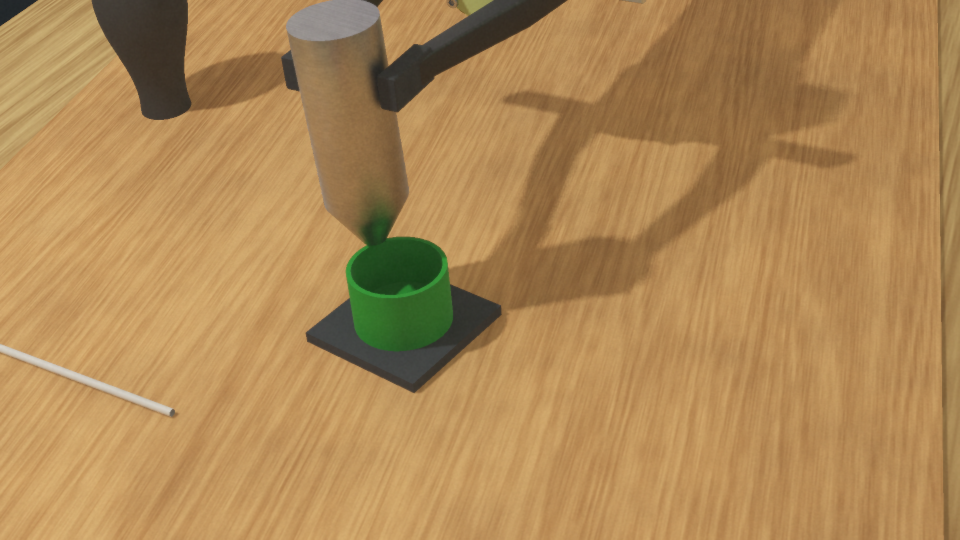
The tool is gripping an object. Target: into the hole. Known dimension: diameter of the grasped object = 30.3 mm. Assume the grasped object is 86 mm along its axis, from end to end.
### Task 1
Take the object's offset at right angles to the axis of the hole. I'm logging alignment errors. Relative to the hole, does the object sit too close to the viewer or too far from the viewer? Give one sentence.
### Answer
It sits too far from the viewer.
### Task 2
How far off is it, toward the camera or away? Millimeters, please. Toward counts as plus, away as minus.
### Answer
-15.3 mm
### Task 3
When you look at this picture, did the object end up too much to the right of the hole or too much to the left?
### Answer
left
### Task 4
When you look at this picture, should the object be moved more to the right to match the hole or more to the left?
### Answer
right
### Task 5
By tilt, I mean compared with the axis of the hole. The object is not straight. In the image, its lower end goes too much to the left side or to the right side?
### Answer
right
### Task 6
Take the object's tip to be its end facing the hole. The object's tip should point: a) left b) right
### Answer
a
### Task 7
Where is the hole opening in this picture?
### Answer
[396, 266]
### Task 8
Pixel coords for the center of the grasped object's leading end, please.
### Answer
[374, 238]
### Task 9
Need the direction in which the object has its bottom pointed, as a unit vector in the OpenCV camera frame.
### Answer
[0.11, 0.80, 0.59]
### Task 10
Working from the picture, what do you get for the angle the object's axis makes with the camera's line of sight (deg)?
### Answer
56
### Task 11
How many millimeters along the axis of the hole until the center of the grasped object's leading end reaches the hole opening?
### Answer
2.4 mm
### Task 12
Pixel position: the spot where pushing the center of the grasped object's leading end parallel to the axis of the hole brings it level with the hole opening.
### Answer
[375, 243]
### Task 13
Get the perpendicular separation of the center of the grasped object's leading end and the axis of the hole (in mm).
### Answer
16.5
